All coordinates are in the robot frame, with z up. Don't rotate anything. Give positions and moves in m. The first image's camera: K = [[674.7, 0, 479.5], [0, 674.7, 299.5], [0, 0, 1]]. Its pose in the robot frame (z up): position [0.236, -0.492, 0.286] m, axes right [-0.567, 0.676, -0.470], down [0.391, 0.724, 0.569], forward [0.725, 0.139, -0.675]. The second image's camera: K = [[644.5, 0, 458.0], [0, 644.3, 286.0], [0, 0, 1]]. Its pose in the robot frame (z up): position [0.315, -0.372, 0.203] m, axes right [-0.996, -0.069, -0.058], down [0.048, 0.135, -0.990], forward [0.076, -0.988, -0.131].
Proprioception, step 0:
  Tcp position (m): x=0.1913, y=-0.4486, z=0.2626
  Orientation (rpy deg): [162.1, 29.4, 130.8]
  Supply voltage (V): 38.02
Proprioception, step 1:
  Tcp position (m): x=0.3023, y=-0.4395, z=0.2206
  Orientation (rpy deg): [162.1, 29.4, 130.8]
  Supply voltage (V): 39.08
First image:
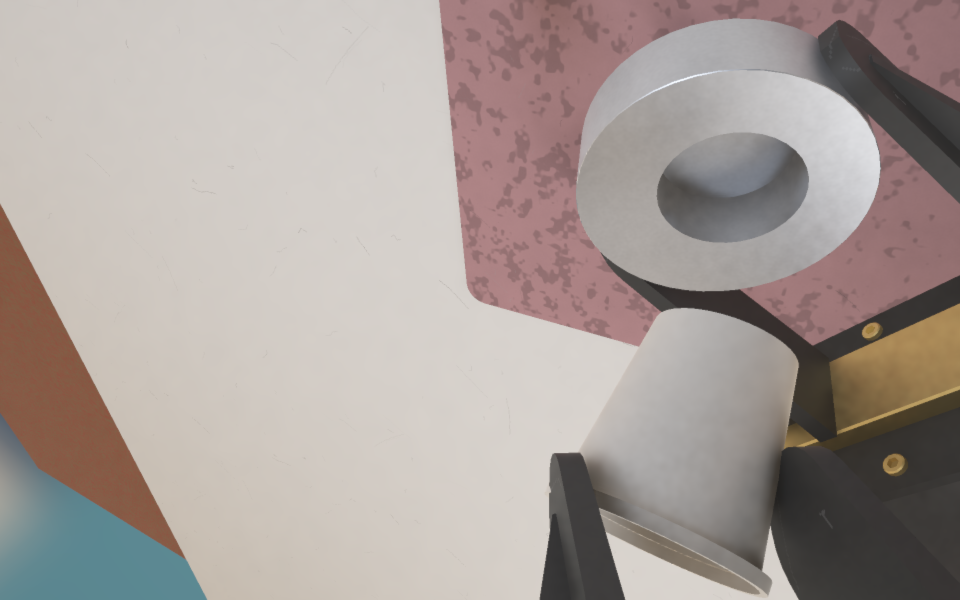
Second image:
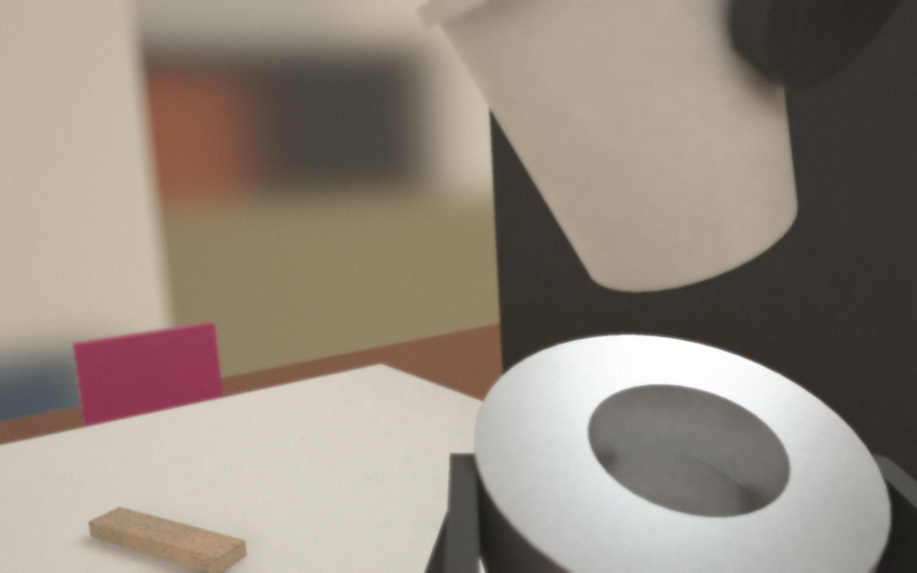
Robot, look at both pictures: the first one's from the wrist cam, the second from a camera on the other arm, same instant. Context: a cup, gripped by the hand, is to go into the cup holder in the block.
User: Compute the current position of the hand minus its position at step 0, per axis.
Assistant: x=0.1110, y=0.0091, z=-0.0420
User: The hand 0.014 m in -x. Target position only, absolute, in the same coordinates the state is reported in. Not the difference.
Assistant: x=0.2883, y=-0.4395, z=0.2206
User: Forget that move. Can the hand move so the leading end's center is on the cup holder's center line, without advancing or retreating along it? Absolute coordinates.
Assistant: x=0.2970, y=-0.4411, z=0.2208
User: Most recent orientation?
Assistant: [162.1, 29.4, 130.8]
